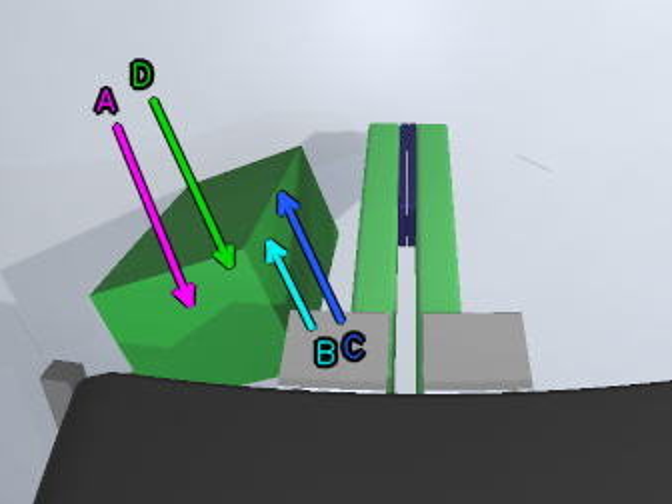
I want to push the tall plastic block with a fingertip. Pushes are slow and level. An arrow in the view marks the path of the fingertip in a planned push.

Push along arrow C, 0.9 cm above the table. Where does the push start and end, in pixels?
From [341, 320] to [281, 195]

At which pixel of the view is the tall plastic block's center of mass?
[234, 260]

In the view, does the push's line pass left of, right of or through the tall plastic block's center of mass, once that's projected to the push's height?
Right of it

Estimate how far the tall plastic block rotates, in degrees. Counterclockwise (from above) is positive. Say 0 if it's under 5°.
37
